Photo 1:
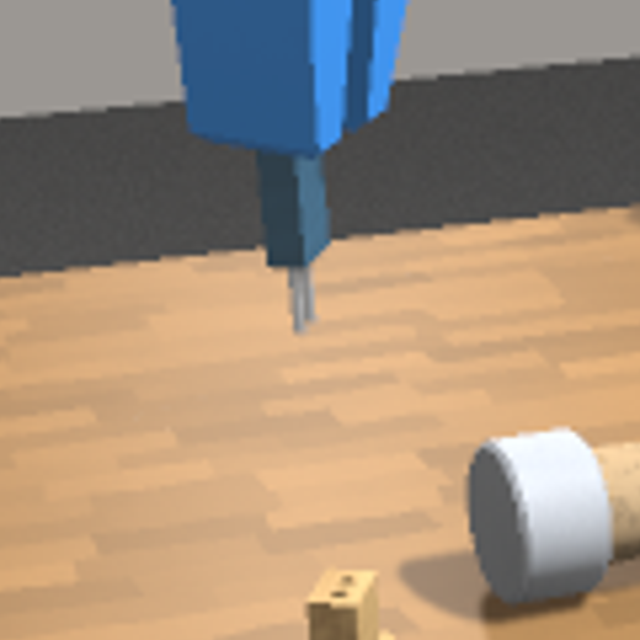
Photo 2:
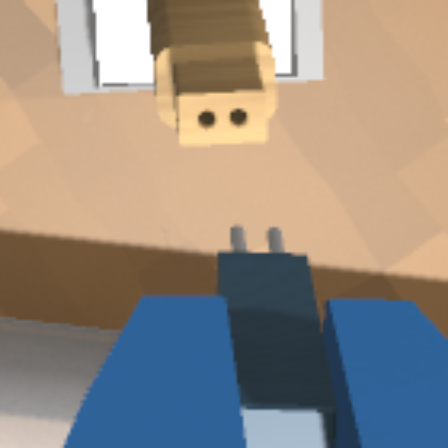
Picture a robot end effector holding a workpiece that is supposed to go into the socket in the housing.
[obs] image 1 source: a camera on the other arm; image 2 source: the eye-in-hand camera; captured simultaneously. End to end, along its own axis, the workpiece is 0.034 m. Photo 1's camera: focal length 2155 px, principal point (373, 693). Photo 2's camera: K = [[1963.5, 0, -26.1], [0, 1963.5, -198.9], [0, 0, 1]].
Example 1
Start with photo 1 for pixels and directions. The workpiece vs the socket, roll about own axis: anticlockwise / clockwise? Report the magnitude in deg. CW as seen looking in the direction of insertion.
clockwise, 4.8°
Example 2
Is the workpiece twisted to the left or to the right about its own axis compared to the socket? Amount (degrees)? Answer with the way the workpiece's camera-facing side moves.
left, 4.8°
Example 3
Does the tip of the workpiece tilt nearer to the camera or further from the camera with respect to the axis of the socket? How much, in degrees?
further, 1.2°
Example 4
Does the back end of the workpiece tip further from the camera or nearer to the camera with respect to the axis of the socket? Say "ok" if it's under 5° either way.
ok
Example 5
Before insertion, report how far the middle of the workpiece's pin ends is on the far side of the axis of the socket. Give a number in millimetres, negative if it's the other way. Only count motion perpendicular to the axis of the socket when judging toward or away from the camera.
2
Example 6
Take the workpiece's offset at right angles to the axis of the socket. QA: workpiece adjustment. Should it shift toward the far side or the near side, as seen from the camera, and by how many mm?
Near side, 2 mm
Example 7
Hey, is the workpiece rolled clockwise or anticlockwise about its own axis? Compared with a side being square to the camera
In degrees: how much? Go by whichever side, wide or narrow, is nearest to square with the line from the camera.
Can't tell exactly from this view: somewhere between 41.0° clockwise and 16.0° anticlockwise. A closer look or another angle would help.
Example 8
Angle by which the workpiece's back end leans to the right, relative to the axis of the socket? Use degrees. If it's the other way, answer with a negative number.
-1.9
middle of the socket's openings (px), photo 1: (342, 586)
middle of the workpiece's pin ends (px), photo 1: (305, 326)
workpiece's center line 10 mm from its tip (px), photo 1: (297, 239)
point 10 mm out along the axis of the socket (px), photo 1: (338, 508)
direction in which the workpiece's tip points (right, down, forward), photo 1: [0.07, 0.88, 0.48]
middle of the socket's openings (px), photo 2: (222, 118)
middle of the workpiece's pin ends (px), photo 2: (255, 232)
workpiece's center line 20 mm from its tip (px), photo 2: (271, 341)
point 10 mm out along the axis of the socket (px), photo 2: (230, 159)
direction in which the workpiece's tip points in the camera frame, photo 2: [0.07, -0.25, 0.96]
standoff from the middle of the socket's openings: 32 mm
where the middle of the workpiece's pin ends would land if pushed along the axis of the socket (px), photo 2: (227, 93)
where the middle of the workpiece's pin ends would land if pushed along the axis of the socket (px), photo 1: (319, 582)
